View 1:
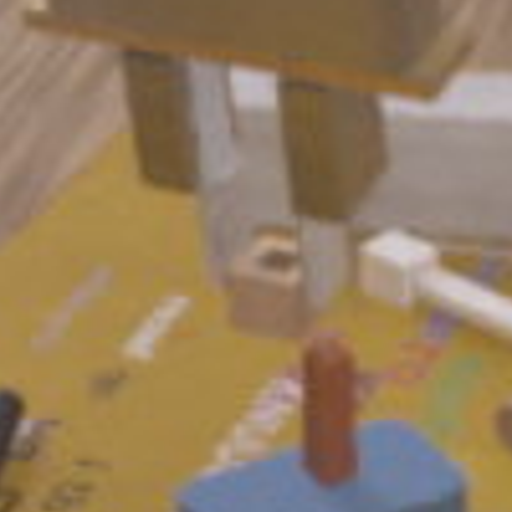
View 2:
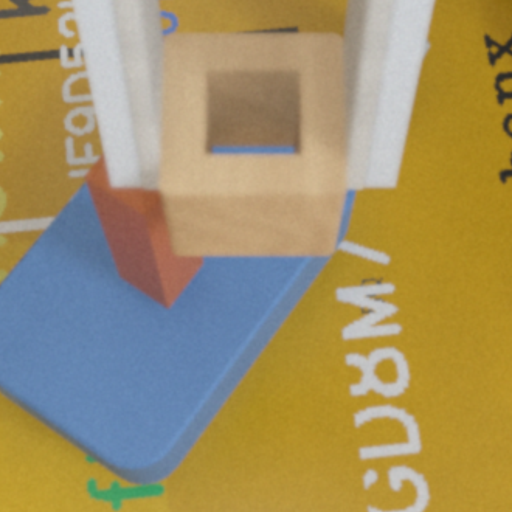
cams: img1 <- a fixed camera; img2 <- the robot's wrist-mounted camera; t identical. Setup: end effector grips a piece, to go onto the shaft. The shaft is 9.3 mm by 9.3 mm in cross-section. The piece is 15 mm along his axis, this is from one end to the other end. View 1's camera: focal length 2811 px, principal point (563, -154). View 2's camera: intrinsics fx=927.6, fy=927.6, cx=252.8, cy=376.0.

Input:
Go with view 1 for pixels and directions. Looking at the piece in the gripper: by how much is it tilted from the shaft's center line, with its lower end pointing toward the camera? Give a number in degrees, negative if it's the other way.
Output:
0

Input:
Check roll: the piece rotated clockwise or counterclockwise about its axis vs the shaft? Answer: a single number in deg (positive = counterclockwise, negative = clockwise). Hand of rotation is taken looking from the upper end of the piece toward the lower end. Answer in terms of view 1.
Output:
35

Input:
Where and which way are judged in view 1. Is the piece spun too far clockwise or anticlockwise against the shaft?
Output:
anticlockwise

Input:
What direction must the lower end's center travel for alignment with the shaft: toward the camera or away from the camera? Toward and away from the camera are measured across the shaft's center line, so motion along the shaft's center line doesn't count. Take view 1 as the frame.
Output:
toward

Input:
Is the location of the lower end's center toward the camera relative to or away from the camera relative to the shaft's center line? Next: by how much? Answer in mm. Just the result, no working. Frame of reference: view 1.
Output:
away, 10.2 mm
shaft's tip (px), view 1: (328, 346)
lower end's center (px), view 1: (280, 318)
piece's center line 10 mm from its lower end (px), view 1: (280, 280)
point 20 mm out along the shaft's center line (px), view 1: (326, 269)
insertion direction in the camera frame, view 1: [-0.01, 0.94, 0.34]
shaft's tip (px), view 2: (135, 161)
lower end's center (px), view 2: (253, 183)
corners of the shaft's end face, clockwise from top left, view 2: (130, 130), (171, 155), (140, 193), (99, 167)
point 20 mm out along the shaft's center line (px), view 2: (111, 61)
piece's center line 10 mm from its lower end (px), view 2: (253, 138)
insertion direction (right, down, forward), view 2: [0.00, 0.28, 0.96]
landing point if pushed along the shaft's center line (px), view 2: (253, 192)
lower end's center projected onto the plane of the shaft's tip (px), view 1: (281, 326)

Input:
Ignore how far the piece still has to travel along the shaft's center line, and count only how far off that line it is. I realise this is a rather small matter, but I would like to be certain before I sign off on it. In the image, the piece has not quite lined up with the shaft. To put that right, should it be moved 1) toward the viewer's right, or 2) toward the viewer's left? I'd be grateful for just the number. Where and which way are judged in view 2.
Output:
2

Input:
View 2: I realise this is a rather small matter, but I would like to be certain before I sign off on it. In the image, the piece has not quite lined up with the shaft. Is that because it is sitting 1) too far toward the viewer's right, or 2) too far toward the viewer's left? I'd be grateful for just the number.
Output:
1
